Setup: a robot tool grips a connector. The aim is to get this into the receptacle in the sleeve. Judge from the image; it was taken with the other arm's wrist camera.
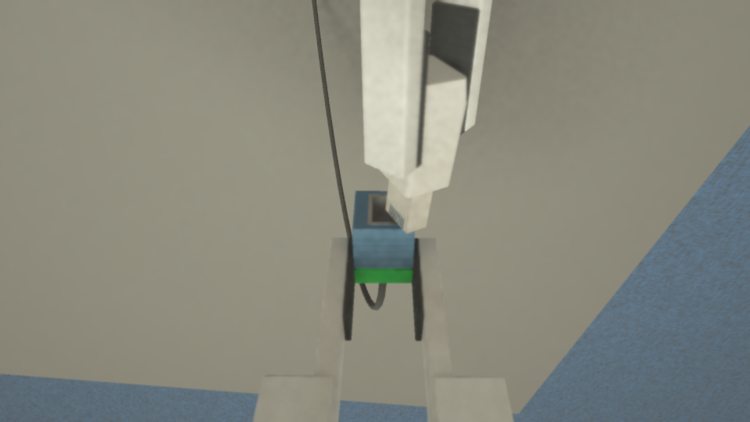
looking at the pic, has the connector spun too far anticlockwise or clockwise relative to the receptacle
anticlockwise
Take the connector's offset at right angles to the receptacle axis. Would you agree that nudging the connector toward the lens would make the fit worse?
Yes
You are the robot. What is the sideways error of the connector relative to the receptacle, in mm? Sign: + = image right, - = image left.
+6.5 mm
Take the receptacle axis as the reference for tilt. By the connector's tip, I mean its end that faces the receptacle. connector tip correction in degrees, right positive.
5
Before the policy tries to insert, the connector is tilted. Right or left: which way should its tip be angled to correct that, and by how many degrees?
Right, 5 degrees
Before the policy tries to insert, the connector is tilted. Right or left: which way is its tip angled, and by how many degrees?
Left, 5 degrees
